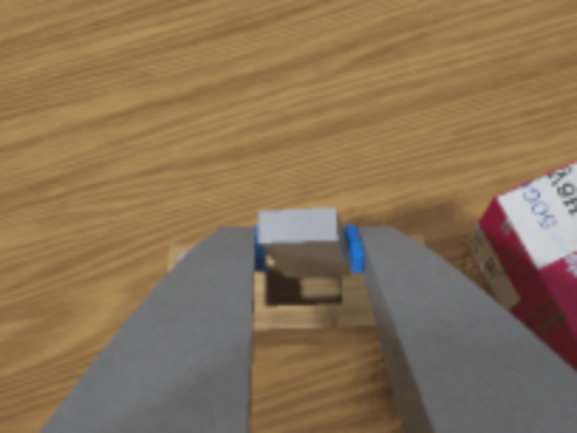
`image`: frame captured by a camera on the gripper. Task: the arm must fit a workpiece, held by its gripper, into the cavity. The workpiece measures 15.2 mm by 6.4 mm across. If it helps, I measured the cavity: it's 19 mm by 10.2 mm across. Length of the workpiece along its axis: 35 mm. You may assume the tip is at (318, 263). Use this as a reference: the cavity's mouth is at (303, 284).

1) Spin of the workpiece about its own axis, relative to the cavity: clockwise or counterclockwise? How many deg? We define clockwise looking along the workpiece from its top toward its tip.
clockwise, 1 deg
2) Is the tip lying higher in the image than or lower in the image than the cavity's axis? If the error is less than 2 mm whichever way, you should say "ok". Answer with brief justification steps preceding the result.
Tip at (318, 263), cavity at (303, 284)
Gap along the axis ≈ 11.6 mm
Pushed straight in, it lands at (319, 273)
Its miss has a component of 10.7 px up in the image
Scale that way ≈ 4.1 px/mm
Offset = 10.7 / 4.1 = 2.6 mm
=> higher
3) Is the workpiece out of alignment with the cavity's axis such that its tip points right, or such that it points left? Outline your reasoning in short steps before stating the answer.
Tip at (318, 263)
30 mm back along its center line: (300, 231)
If it were straight, that would be at (315, 229)
The difference has a component of 14.6 px left
At about 5.05 px/mm, that's 14.6 / 5.05 = 2.9 mm
Its top leans asin(2.9 / 30) = 6° that way, so its tip points right
=> right
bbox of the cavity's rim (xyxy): [263, 262, 343, 306]
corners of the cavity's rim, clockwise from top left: (263, 265), (340, 262), (343, 304), (264, 306)
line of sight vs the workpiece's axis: 14 deg
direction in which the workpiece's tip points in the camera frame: [0.18, 0.40, 0.90]
